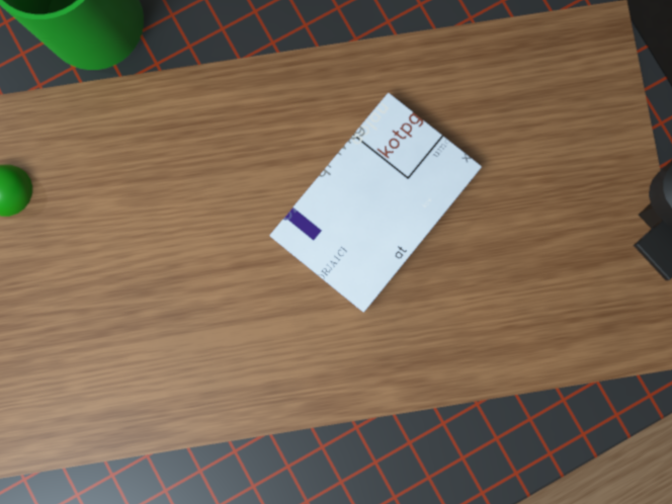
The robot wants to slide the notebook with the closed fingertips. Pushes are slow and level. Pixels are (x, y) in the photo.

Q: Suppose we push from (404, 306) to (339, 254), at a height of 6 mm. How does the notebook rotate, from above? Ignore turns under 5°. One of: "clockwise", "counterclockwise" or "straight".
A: clockwise
